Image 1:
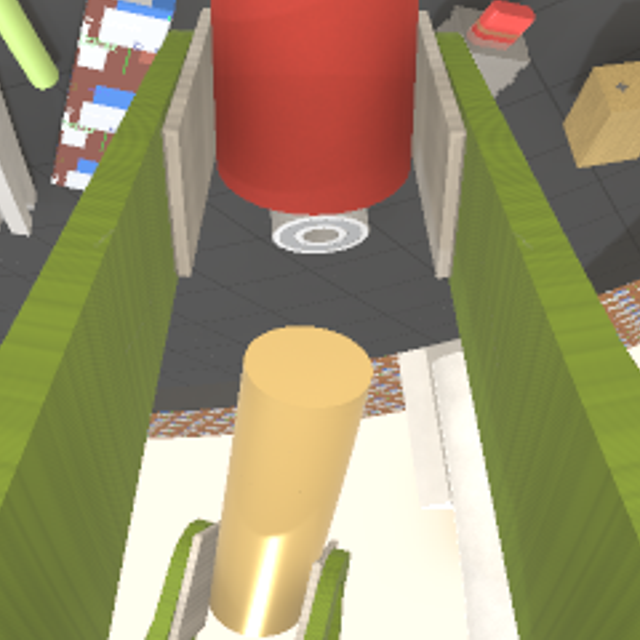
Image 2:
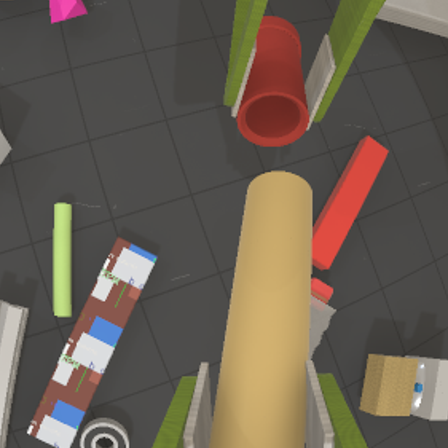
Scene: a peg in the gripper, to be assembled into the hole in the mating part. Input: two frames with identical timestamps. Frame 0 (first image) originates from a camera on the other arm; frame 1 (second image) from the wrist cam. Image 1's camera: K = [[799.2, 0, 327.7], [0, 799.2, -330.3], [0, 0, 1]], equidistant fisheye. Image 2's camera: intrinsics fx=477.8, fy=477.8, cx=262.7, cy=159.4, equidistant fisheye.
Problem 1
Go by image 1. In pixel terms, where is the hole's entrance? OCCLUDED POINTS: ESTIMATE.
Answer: [313, 160]
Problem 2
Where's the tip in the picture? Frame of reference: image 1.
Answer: [308, 365]
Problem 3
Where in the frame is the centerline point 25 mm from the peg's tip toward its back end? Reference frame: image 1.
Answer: [292, 443]
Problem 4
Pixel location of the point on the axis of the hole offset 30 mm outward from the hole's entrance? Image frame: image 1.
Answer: [313, 294]
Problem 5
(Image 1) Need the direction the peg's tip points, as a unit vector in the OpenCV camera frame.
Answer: [0.13, -0.99, 0.08]
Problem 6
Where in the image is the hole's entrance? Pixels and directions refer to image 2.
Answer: [273, 120]
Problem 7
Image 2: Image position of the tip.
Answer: [279, 195]
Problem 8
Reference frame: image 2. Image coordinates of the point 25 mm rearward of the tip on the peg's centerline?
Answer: [274, 252]
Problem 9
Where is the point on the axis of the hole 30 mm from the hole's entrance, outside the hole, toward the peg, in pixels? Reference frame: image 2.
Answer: [276, 173]
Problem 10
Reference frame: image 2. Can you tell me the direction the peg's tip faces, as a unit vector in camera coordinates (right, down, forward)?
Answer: [0.08, -0.65, 0.75]
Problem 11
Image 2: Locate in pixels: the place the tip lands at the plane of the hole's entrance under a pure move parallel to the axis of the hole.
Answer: [274, 112]
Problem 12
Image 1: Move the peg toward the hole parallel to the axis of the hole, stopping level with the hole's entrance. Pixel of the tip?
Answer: [308, 176]
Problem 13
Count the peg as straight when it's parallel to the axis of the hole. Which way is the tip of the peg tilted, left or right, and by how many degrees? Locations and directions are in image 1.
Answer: Right, 7.2 degrees
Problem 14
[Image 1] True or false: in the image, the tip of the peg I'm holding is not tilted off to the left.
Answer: True
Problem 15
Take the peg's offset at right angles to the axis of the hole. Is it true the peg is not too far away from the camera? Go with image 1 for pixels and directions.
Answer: Yes
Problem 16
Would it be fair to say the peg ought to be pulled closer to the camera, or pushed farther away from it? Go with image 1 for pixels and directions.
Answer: pushed
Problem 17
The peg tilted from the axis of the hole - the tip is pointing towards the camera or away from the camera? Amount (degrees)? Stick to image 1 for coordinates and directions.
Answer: 2.4 degrees away
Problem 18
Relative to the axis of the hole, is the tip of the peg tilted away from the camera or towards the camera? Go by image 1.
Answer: away
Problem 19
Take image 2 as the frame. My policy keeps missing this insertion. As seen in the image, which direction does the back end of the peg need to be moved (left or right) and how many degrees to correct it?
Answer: Right, 6.1 degrees
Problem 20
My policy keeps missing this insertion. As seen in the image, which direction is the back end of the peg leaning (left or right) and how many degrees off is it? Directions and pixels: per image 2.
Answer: Left, 6.1 degrees
